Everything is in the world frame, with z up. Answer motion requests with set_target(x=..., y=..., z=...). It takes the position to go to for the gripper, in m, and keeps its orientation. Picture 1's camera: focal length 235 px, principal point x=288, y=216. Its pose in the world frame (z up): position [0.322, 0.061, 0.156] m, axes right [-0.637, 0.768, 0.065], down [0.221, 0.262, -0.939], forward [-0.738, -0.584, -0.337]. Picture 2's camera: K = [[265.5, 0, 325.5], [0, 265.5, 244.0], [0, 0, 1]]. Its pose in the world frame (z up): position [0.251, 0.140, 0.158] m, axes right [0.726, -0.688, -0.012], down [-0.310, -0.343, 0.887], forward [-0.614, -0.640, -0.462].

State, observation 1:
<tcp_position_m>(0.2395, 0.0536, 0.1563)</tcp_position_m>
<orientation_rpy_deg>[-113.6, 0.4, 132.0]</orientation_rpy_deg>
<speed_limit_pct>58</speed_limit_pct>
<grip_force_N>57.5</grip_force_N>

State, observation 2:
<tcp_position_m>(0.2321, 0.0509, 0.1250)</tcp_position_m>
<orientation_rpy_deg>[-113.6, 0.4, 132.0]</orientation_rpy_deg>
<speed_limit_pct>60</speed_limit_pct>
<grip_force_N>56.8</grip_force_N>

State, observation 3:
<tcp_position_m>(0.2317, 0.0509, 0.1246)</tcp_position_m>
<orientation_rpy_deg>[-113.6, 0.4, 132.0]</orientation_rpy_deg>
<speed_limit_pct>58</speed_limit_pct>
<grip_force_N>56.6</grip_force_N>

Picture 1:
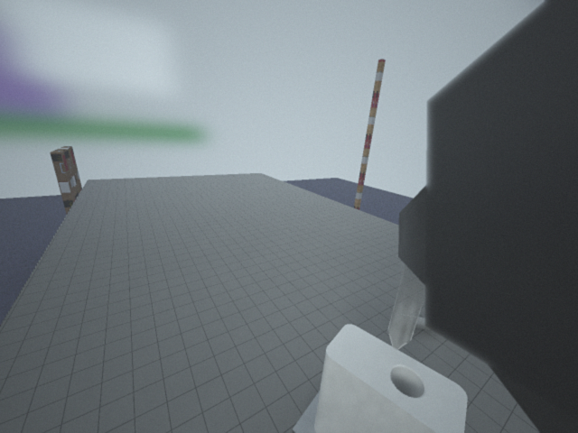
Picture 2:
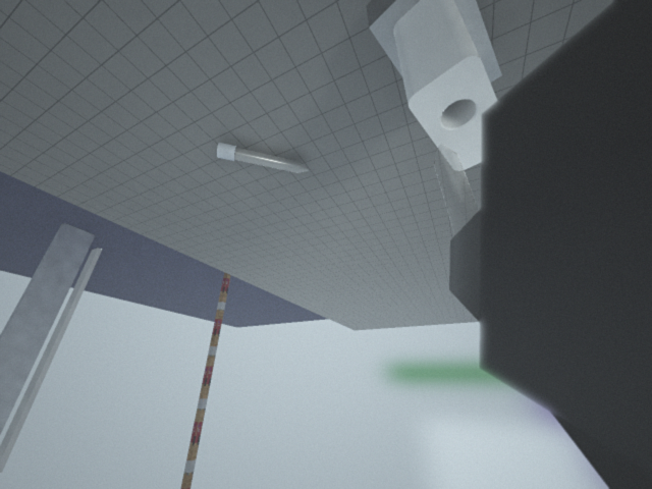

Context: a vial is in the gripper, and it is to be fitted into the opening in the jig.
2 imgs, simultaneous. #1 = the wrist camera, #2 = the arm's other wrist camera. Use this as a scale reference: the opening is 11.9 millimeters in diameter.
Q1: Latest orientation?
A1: [-113.6, 0.4, 132.0]
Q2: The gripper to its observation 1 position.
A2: set_target(x=0.2395, y=0.0536, z=0.1563)
